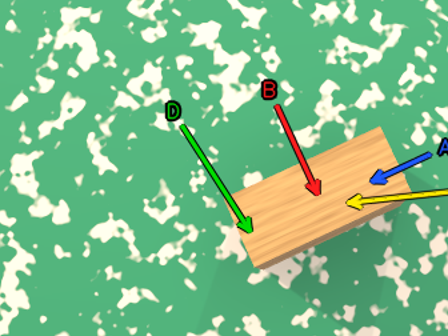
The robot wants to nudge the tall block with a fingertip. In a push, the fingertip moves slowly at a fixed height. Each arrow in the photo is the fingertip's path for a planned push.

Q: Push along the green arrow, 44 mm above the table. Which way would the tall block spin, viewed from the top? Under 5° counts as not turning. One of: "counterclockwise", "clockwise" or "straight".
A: counterclockwise
